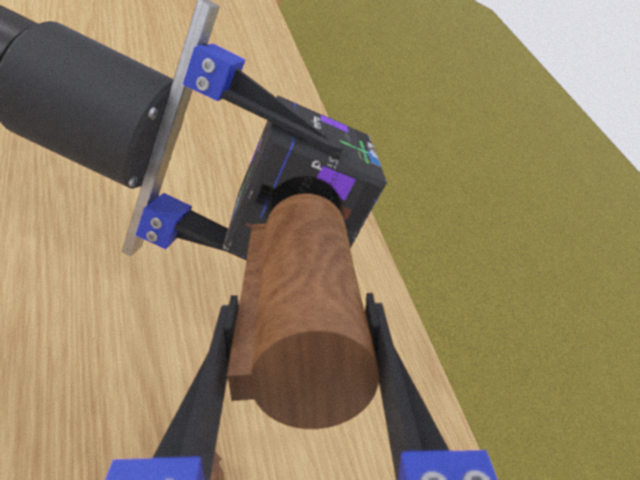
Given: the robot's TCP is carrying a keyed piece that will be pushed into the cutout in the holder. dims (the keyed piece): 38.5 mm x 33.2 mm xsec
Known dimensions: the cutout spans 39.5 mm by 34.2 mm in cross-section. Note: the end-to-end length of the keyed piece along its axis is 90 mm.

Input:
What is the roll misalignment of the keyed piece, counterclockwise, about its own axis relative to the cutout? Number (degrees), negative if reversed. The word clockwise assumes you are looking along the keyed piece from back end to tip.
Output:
26

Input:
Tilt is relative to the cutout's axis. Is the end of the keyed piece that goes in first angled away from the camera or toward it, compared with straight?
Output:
away

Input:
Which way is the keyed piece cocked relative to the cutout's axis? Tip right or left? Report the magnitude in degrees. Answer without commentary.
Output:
1° left

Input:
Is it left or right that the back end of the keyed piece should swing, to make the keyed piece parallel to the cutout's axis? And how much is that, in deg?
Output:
1° left

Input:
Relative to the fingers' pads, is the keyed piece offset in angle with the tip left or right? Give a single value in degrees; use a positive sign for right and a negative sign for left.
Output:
-1
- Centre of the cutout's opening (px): (305, 212)
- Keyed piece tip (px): (305, 230)
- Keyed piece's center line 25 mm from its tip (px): (307, 259)
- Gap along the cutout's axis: 18 mm
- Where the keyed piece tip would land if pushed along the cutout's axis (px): (305, 211)
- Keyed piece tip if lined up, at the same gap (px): (305, 231)
